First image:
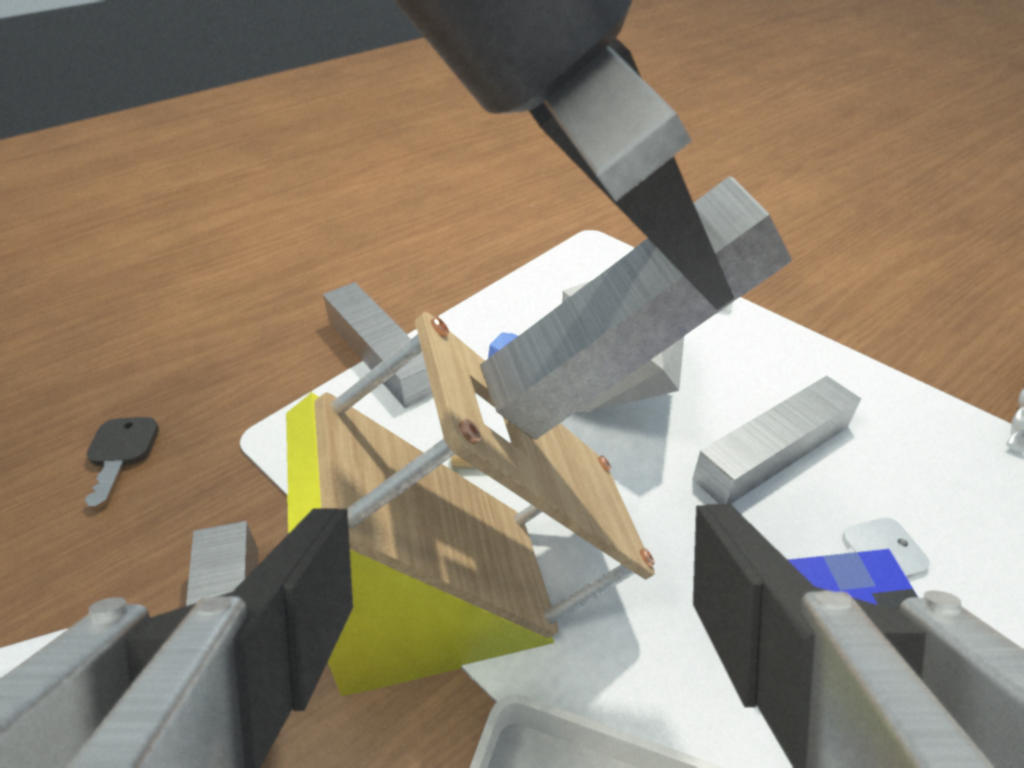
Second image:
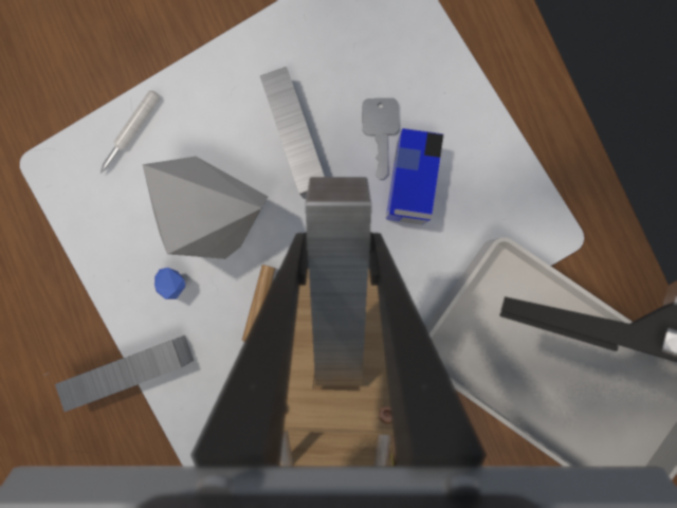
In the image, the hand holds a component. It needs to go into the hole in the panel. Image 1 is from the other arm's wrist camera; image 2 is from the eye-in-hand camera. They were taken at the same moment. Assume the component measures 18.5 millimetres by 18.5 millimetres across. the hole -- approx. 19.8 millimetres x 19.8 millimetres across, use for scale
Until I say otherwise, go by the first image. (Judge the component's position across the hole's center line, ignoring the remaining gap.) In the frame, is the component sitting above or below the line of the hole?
Above
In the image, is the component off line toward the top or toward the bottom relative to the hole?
Toward the top
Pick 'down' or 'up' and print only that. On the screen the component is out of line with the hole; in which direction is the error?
up
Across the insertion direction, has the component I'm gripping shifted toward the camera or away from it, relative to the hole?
It has shifted toward the camera.
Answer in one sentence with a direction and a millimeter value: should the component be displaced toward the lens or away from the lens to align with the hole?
It should be displaced 2 mm away from the lens.
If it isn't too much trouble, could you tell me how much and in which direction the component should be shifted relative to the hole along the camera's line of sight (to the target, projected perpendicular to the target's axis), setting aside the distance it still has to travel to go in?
2 mm away from the camera
